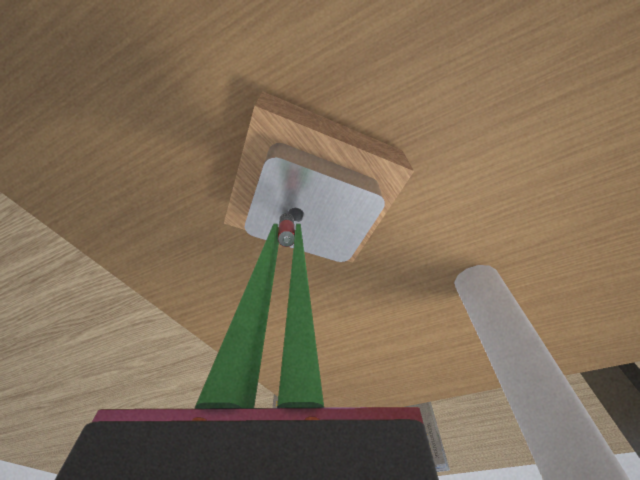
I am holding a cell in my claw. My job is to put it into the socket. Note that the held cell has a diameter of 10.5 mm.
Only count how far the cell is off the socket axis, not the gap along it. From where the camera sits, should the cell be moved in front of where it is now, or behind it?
in front

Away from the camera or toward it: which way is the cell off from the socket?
away

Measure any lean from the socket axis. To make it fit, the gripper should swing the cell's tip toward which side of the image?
Right

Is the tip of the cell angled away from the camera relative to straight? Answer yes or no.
yes

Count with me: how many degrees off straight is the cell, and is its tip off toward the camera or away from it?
22 degrees, away from the camera.

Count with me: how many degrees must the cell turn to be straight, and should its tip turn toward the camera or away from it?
22 degrees, toward the camera.

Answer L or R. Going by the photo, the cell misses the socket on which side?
L

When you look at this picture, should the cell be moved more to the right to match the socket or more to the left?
right
